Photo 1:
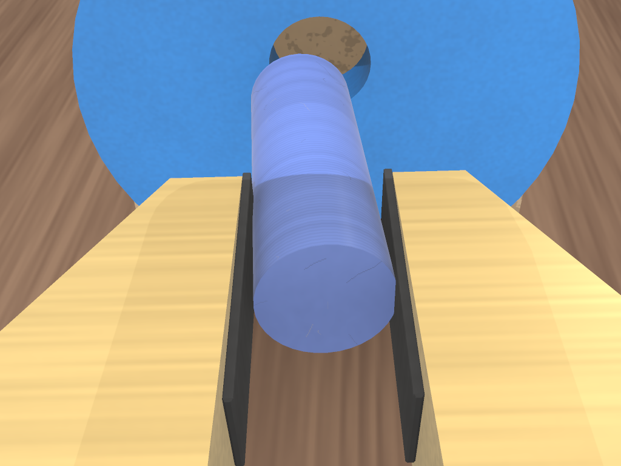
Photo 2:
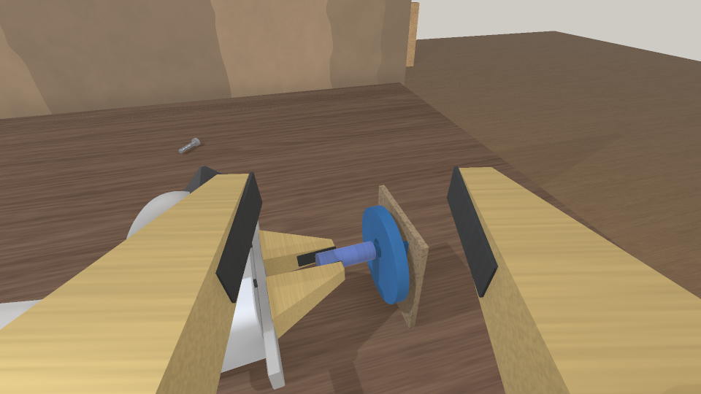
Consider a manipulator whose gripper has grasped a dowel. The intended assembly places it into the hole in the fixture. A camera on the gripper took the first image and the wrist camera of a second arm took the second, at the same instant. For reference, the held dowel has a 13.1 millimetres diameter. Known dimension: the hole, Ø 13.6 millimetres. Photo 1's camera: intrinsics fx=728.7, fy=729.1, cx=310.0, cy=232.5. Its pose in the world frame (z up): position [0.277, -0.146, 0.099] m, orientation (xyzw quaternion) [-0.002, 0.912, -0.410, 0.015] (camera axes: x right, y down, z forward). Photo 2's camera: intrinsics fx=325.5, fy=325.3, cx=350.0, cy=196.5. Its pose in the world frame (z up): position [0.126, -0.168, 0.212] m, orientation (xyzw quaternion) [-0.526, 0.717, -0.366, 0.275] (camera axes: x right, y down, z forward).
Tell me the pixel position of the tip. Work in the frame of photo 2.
[371, 250]
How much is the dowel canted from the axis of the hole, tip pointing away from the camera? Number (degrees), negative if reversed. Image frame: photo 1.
4.7
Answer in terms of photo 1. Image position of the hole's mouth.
[319, 64]
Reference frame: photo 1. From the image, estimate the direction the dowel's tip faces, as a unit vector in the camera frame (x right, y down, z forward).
[-0.07, -0.60, 0.80]
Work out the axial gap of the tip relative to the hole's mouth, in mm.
3.2 mm
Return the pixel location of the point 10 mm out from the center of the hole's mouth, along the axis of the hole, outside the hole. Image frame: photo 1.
[319, 104]
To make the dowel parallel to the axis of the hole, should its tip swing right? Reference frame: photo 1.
Yes
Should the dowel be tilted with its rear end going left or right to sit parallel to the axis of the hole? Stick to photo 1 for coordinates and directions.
Left
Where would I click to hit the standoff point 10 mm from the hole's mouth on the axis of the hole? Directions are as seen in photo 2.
[364, 251]
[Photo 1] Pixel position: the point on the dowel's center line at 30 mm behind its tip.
[317, 236]
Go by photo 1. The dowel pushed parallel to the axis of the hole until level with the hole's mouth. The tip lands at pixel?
[300, 87]
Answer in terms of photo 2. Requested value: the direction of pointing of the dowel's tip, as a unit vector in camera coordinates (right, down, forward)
[0.92, -0.16, 0.35]
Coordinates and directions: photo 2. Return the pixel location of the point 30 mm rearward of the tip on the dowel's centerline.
[331, 259]
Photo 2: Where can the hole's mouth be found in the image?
[377, 248]
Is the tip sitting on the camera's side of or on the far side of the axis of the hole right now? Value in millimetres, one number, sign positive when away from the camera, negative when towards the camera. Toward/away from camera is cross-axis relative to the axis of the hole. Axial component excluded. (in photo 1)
3.6
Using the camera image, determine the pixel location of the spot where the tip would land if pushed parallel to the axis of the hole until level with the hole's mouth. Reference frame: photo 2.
[376, 249]
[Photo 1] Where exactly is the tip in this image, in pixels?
[300, 100]
